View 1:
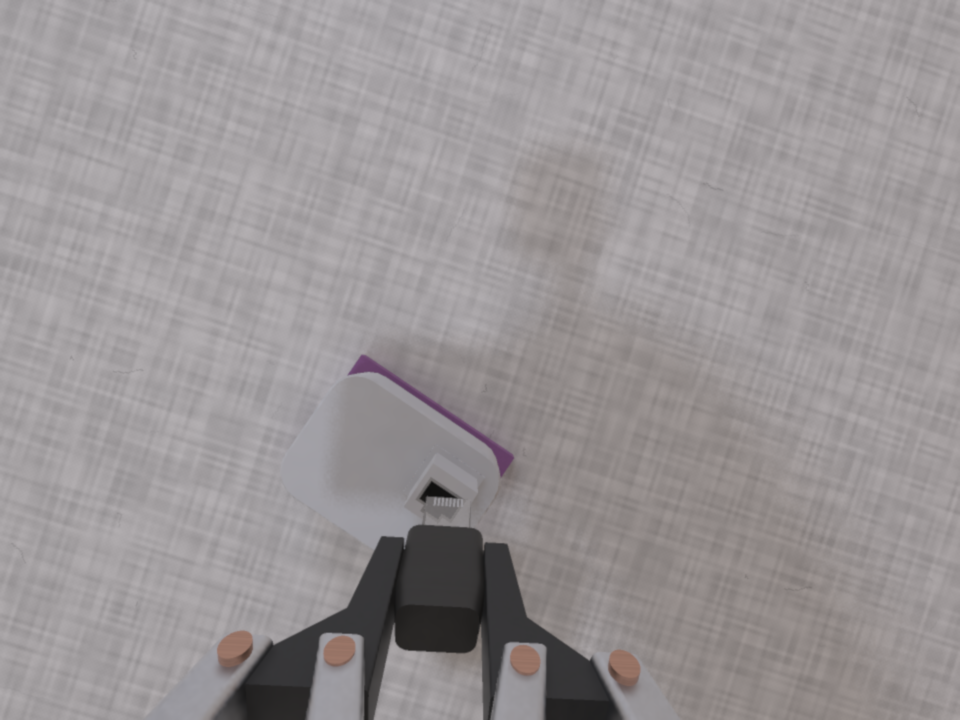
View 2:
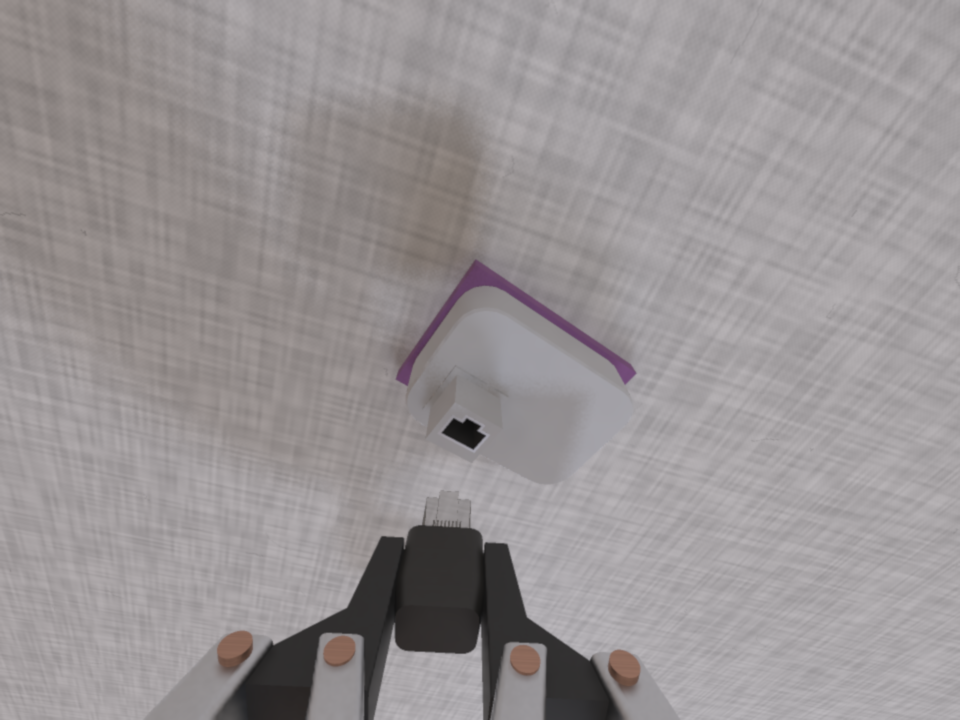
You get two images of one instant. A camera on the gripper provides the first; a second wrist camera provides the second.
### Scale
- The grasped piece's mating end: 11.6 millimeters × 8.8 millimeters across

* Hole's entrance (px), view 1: [440, 500]
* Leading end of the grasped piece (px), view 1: [448, 508]
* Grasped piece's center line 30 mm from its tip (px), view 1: [439, 598]
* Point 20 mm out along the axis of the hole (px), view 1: [436, 524]
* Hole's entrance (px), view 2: [463, 434]
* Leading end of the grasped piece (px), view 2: [448, 508]
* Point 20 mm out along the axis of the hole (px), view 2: [461, 482]
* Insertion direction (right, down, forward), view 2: [-0.01, -0.49, 0.87]
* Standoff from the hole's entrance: 23.9 mm
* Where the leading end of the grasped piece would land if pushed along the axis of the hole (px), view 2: [452, 448]
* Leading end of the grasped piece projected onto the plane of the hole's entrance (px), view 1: [451, 482]

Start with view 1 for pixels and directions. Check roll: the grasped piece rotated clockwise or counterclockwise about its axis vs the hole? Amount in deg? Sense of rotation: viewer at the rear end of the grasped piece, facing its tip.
Counterclockwise, 29.8°

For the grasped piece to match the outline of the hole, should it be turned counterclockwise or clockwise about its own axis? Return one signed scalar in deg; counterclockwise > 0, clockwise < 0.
-29.8

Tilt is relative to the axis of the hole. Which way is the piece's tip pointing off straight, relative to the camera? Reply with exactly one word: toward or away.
toward

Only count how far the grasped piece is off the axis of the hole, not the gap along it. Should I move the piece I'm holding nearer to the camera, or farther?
I should move it farther.
